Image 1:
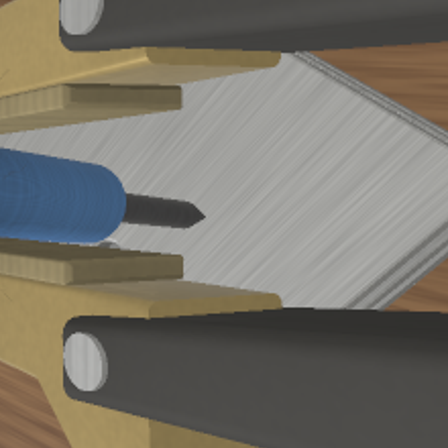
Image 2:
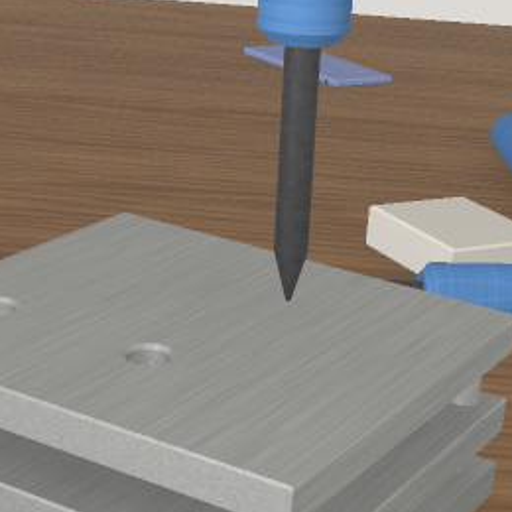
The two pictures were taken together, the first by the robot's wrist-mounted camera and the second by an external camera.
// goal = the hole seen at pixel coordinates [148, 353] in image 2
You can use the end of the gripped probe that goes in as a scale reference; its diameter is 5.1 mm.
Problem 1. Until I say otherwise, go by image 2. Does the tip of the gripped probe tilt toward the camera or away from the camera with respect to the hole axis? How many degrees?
Toward, 3 deg
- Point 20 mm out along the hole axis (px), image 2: x=154, y=218
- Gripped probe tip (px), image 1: x=203, y=217
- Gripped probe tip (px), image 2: x=288, y=300
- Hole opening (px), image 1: x=107, y=255

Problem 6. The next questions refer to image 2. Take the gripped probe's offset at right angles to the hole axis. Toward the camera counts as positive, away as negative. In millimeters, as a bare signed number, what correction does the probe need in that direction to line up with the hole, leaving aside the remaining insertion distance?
12.4

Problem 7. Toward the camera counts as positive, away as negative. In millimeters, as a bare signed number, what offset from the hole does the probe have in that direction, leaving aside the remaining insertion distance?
-12.4
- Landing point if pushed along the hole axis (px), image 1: x=214, y=217

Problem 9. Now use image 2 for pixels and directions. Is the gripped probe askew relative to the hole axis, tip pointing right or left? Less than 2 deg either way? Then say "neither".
neither

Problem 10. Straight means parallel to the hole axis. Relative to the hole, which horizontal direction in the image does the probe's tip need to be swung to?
Left
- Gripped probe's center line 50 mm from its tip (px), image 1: x=47, y=199
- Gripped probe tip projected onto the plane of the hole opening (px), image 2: x=285, y=330
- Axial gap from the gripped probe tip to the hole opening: 4.9 mm
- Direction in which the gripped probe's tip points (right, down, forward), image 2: [-0.04, 0.93, 0.37]

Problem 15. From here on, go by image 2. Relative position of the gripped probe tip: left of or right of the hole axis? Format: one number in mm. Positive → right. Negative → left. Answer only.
19.6

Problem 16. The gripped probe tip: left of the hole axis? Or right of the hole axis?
Right
